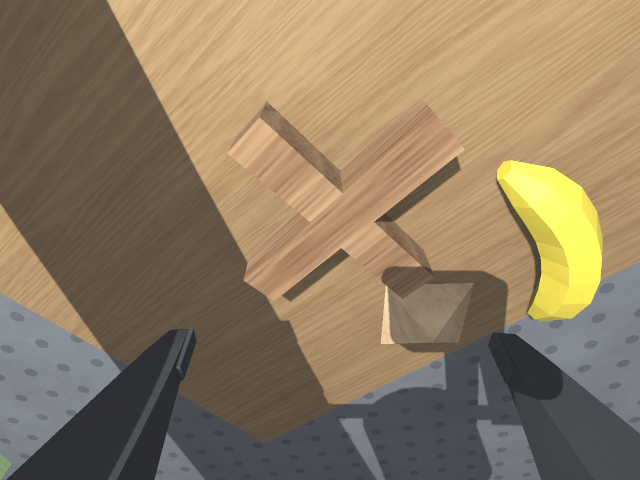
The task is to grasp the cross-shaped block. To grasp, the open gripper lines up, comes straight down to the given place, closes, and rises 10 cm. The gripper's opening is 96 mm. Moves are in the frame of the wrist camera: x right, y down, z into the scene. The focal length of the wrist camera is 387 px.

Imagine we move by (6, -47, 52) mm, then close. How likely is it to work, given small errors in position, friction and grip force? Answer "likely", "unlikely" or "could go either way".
likely

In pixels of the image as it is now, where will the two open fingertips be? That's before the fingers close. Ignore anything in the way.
(244, 204) and (452, 208)

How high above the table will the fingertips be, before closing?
12 mm

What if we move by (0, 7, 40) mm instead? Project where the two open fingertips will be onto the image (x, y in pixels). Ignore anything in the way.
(225, 328) and (448, 331)

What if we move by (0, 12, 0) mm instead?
(195, 370) and (489, 374)

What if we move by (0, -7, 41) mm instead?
(226, 294) and (448, 297)

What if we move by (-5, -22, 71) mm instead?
(231, 256) and (419, 259)
